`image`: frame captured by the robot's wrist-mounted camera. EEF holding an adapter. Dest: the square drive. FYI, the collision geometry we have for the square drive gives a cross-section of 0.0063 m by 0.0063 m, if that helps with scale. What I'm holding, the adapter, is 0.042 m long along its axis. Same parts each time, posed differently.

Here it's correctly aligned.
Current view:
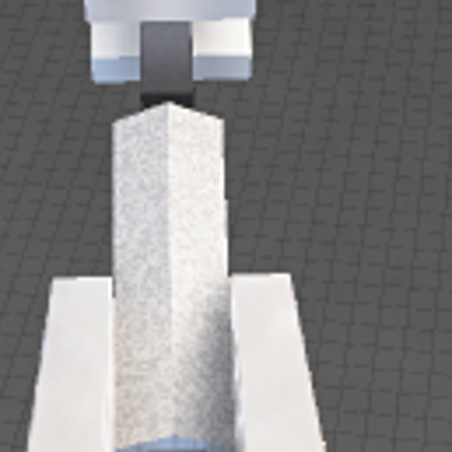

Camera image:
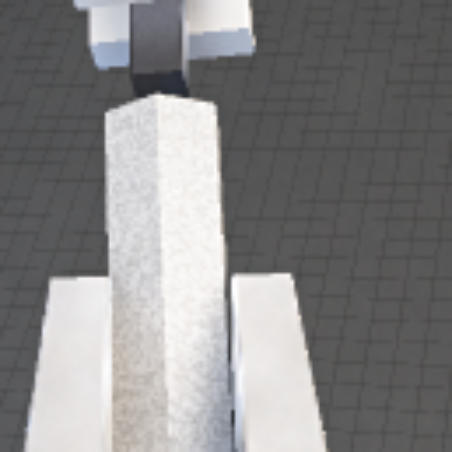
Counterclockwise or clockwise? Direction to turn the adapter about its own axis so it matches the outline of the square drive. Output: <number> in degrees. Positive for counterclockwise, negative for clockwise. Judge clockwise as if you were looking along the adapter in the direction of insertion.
+2
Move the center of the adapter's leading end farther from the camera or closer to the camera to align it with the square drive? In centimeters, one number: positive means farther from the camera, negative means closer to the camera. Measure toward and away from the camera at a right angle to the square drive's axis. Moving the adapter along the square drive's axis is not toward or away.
+0.14
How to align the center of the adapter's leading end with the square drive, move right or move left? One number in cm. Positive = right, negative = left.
-0.03
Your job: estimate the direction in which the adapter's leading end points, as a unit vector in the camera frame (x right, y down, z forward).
[-0.02, -0.90, 0.43]

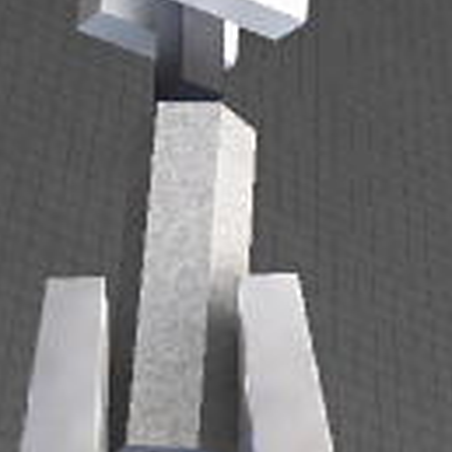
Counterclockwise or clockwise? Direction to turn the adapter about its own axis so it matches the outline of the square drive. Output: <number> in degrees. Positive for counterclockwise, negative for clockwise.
-9
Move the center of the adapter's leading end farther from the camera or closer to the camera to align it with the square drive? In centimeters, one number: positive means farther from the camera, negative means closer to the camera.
+0.10
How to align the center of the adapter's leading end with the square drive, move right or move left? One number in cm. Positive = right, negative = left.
-0.07
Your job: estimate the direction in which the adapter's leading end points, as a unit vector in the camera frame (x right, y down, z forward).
[0.09, -0.86, 0.50]

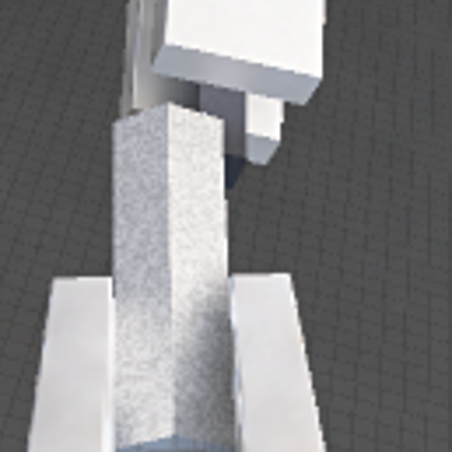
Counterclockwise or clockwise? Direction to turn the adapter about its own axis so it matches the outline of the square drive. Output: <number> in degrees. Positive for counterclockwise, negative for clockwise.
-17
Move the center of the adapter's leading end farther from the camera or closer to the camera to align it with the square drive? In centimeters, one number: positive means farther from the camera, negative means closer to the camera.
+0.71
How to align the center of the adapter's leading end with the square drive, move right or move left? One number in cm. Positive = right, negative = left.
+0.59
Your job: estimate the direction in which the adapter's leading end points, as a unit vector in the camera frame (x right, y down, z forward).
[0.00, -0.83, 0.56]

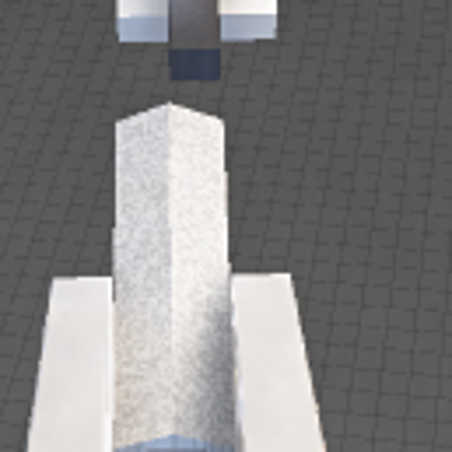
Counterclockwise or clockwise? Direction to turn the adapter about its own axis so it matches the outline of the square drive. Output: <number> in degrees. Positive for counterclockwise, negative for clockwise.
0
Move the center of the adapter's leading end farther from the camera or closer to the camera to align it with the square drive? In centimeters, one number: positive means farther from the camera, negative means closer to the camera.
-0.19
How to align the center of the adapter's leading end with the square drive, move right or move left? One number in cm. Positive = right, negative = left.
+0.33
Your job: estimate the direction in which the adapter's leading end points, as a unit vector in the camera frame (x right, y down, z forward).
[0.01, -0.82, 0.57]

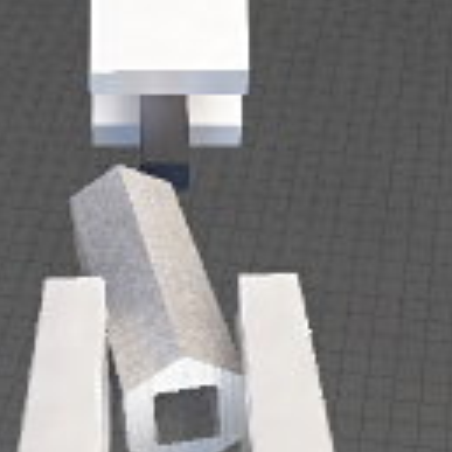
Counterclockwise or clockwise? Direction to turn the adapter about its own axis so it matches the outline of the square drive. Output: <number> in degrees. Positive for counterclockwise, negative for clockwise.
-2
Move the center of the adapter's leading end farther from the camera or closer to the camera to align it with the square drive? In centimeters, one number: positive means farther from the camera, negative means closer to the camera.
+0.36
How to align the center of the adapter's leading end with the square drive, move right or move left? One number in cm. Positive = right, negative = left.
+0.55
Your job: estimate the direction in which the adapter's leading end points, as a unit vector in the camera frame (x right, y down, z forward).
[-0.15, -0.46, 0.87]
